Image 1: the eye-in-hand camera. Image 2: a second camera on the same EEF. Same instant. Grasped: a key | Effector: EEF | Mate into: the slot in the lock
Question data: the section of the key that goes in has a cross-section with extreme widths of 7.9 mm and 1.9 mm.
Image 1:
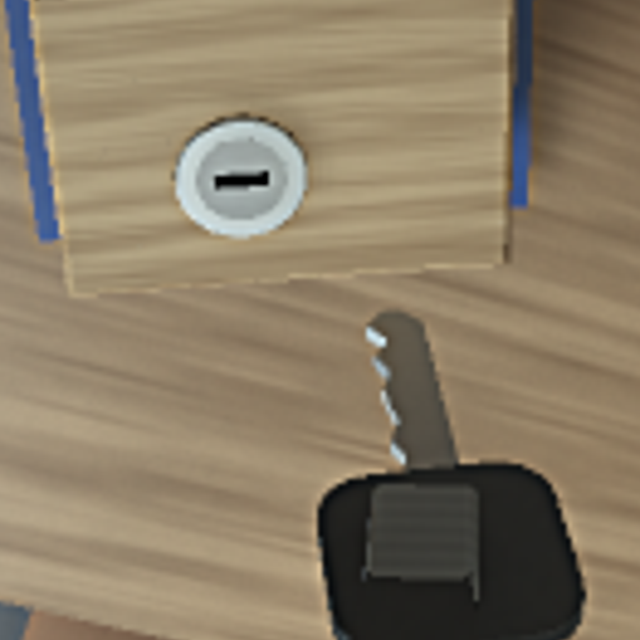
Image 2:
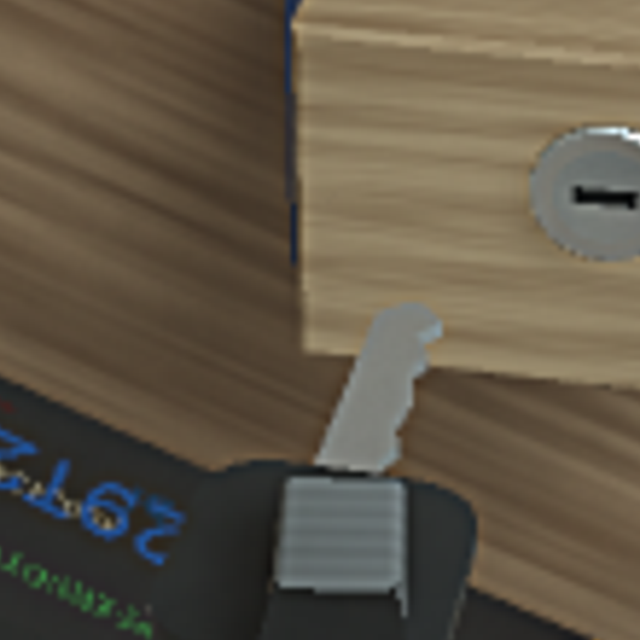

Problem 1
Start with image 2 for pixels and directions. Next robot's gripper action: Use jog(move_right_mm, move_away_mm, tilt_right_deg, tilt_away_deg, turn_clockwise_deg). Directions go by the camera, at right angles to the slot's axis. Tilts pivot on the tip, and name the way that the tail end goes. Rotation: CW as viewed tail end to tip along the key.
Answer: jog(19.4, 1.1, 2, 3, 0)
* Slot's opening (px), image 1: (241, 180)
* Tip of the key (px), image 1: (390, 316)
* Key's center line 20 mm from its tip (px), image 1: (412, 410)
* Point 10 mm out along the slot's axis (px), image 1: (243, 212)
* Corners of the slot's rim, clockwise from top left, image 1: (213, 175), (268, 171), (269, 185), (214, 189)
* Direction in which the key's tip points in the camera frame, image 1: [-0.18, -0.61, 0.77]
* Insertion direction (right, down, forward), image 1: [-0.15, -0.58, 0.80]
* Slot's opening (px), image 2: (606, 197)
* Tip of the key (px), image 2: (416, 310)
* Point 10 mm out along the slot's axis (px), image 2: (599, 240)
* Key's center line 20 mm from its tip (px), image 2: (378, 410)
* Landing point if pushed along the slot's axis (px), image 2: (460, 157)
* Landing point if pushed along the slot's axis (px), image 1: (368, 193)
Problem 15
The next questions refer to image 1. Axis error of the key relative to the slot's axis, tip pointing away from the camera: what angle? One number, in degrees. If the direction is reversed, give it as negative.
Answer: -3
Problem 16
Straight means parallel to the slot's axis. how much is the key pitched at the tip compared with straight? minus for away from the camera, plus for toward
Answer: +3°
